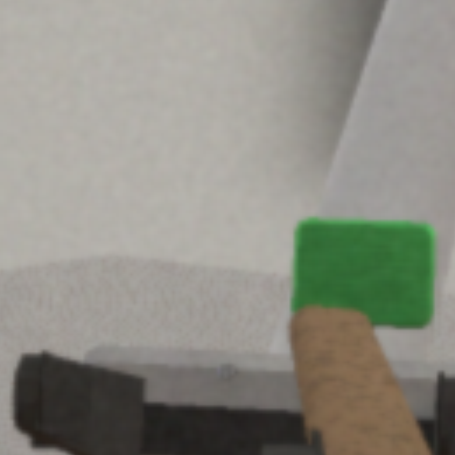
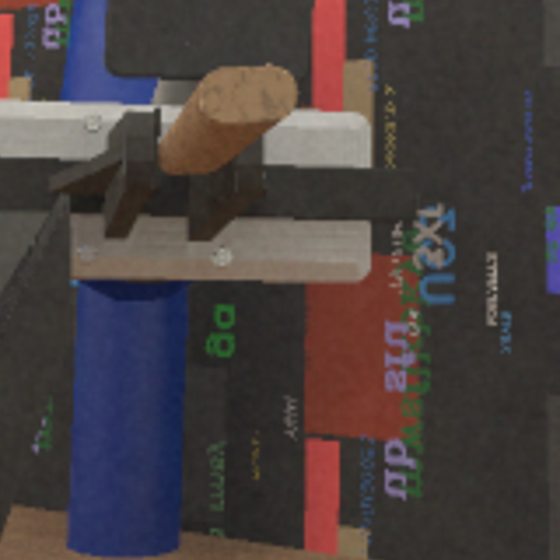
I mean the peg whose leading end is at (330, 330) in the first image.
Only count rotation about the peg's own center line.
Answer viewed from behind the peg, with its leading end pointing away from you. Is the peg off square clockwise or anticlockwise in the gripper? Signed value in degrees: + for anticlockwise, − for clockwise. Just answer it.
-6
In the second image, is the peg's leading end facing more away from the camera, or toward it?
Toward
